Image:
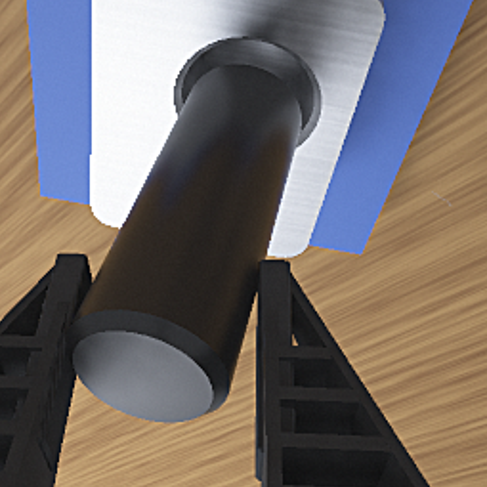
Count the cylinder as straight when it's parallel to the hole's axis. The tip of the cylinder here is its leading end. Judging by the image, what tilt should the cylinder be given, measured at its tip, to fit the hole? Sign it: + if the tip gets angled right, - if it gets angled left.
-7°
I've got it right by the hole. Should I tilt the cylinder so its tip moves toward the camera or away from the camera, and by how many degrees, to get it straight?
Tip toward the camera, 2°
